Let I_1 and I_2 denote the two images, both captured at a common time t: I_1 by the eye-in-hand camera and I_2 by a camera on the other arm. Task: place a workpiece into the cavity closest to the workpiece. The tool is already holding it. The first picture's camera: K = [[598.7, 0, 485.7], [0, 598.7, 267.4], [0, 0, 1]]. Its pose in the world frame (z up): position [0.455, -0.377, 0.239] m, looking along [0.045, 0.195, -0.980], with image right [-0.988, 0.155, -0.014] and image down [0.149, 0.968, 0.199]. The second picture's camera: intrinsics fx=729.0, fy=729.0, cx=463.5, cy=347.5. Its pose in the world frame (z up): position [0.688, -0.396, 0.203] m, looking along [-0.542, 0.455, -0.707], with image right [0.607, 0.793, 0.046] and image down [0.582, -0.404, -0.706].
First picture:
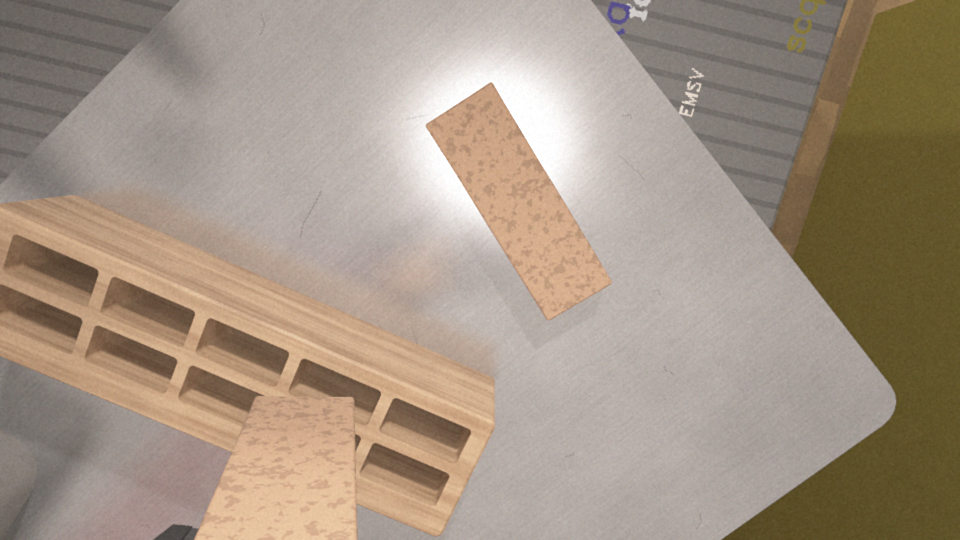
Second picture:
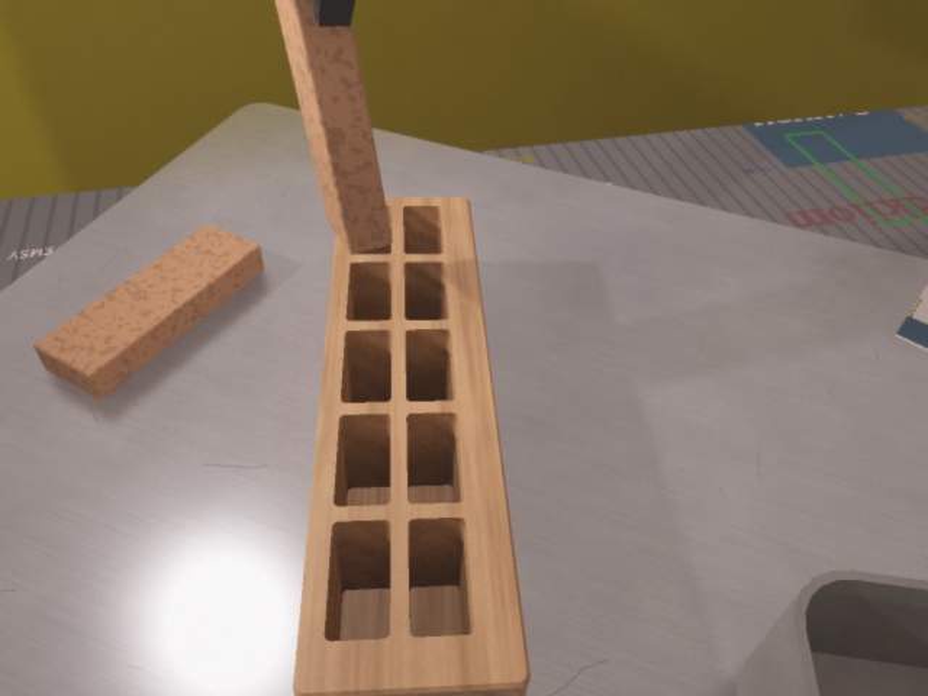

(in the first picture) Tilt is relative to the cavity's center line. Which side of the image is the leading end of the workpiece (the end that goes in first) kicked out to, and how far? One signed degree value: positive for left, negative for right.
14°
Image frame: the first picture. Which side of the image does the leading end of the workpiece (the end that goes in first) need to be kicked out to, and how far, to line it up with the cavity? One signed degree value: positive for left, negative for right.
-14°
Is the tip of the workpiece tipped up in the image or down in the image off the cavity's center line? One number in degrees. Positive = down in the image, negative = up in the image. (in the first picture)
3
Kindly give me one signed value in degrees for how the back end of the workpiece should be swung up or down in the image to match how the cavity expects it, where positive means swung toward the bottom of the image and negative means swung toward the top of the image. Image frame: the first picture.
+3°
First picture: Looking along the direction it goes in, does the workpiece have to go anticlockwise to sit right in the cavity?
No
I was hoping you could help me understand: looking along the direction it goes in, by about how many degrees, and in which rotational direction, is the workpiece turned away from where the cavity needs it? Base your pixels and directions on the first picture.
19° counterclockwise
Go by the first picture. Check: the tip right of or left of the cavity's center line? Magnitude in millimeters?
Left, 2.3 mm
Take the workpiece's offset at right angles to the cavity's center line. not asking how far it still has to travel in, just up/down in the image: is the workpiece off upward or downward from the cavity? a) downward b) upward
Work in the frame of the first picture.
b
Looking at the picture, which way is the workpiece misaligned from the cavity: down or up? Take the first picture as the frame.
Up
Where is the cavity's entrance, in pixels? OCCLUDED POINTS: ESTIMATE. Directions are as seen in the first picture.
(334, 392)
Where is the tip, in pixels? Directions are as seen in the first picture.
(304, 416)
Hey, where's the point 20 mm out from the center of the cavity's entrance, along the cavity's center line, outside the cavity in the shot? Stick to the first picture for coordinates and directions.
(318, 417)
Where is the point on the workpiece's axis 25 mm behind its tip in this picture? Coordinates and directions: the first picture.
(297, 452)
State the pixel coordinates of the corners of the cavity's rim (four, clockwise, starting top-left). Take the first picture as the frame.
(302, 357), (382, 391), (366, 426), (287, 392)
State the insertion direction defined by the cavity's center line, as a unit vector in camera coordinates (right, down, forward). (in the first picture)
[0.01, -0.20, 0.98]
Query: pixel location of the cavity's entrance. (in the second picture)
(369, 290)
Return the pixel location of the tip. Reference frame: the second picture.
(359, 232)
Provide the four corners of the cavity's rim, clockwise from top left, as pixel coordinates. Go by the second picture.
(349, 262), (391, 261), (391, 320), (345, 321)
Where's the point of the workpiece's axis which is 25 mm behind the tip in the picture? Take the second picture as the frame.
(342, 153)
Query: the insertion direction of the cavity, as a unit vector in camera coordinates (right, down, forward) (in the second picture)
[-0.05, 0.71, 0.71]
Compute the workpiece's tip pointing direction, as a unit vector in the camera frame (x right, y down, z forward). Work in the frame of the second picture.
[0.11, 0.82, 0.56]
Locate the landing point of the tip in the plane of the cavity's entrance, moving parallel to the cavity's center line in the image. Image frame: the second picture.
(363, 296)
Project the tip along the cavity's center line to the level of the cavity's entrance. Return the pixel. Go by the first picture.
(327, 383)
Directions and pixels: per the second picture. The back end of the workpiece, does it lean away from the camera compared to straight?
Yes
